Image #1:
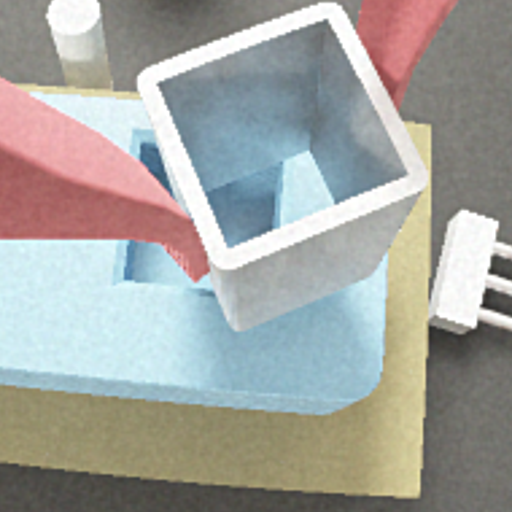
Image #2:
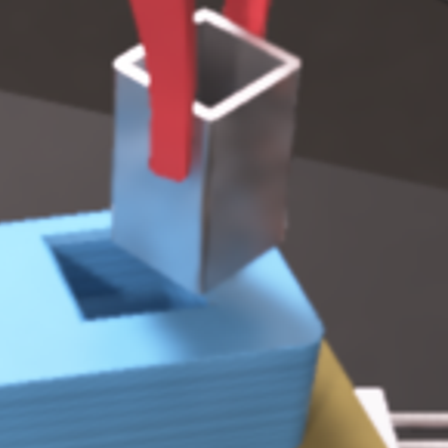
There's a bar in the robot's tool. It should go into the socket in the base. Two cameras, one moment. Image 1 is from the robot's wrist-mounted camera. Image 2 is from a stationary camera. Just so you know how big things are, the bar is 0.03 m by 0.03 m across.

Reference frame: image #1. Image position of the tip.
(275, 232)
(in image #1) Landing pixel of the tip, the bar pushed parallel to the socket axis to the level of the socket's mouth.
(269, 249)
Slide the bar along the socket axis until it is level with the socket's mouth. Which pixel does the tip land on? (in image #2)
(191, 278)
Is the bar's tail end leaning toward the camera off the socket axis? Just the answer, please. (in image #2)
Yes
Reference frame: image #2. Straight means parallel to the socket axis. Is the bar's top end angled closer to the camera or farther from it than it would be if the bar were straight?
It's angled closer to the camera.
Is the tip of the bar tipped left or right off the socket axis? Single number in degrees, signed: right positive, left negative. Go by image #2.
4
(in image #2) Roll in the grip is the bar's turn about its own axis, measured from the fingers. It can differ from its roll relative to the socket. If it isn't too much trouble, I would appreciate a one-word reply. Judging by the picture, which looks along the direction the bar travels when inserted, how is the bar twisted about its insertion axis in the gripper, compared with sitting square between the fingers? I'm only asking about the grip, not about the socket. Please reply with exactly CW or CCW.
CW
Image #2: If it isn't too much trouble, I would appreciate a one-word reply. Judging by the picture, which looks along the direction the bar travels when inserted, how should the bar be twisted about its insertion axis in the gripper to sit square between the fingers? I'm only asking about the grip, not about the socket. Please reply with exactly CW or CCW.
CCW
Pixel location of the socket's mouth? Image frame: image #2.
(128, 269)
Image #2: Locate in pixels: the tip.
(197, 238)
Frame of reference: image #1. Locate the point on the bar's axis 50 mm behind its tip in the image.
(280, 129)
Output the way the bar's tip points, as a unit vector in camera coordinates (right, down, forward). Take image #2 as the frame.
[0.08, 0.73, 0.68]
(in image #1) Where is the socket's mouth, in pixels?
(206, 212)
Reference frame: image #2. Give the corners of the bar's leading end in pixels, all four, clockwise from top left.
(107, 238), (194, 182), (288, 239), (199, 297)
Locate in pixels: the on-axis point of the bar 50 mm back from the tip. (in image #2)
(207, 67)
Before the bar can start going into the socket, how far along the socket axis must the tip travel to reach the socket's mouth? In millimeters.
12 mm
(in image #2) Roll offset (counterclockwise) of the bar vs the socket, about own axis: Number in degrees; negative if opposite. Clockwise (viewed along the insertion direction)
28
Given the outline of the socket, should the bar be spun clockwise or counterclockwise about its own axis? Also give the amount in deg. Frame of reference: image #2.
Clockwise, 28 degrees
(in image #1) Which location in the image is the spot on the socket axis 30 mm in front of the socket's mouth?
(209, 156)
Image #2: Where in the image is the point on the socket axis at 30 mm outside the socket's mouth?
(141, 168)
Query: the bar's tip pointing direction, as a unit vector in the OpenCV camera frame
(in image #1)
[0.00, 0.19, 0.98]
